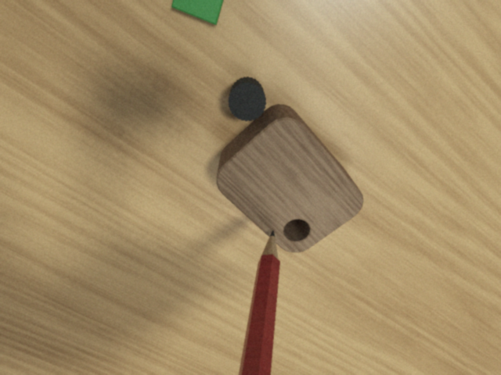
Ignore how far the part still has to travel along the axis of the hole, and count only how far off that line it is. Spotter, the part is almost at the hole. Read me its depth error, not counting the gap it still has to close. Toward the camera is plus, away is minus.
+3 mm
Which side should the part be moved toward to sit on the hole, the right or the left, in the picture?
right
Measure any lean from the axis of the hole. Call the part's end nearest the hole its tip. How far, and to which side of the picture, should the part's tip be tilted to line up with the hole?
9.1° to the left
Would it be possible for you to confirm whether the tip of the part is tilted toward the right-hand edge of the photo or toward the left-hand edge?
It is tilted toward the right-hand edge.
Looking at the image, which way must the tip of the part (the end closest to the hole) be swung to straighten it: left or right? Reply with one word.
left
